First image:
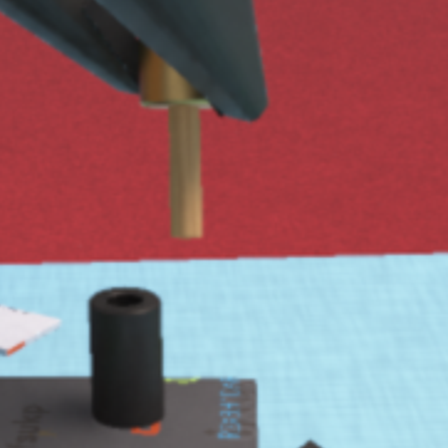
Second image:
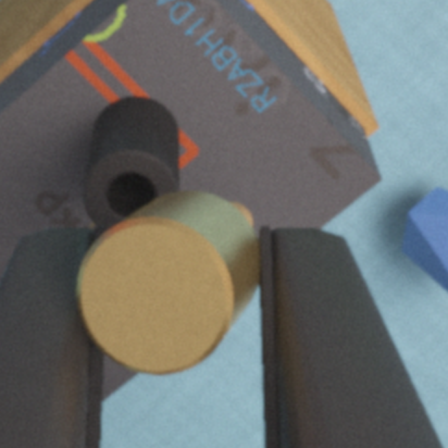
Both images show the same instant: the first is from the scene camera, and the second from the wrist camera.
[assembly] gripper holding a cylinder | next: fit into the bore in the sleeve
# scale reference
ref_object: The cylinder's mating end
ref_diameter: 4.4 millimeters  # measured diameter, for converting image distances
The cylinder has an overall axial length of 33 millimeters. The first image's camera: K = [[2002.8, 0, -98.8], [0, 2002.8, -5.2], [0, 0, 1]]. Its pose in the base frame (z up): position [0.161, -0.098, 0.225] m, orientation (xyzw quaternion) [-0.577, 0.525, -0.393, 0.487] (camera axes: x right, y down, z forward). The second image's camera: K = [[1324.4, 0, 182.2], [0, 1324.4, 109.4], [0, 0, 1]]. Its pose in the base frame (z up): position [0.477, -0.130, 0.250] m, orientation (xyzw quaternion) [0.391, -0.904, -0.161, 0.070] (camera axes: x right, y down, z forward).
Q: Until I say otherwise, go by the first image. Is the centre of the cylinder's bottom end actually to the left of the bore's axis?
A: No
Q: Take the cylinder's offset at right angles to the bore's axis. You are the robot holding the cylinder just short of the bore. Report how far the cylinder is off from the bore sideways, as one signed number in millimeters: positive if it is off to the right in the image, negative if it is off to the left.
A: +9 mm
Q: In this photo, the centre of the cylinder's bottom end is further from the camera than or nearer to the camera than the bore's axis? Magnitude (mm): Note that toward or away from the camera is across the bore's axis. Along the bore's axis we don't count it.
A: 6 mm nearer
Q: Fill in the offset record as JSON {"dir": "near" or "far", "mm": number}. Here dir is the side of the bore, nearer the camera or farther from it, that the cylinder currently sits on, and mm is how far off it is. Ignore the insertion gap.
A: {"dir": "near", "mm": 6}
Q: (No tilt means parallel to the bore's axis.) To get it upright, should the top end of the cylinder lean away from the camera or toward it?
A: toward
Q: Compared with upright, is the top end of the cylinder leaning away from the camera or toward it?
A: away
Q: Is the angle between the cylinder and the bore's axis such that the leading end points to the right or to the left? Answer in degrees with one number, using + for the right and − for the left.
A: -1
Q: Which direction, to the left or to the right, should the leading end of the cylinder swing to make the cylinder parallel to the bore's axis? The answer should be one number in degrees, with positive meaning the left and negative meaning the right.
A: -1
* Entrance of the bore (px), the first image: (124, 298)
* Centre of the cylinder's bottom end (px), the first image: (186, 238)
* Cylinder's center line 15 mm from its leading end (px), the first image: (184, 131)
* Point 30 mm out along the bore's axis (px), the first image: (117, 100)
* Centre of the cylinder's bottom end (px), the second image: (232, 222)
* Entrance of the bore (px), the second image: (130, 196)
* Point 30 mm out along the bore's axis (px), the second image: (118, 334)
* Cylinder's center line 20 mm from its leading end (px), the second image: (189, 263)
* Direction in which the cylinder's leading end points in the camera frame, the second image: [0.22, -0.09, 0.97]
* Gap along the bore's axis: 11 mm
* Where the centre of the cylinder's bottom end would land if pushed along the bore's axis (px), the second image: (228, 178)
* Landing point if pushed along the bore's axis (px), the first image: (188, 313)
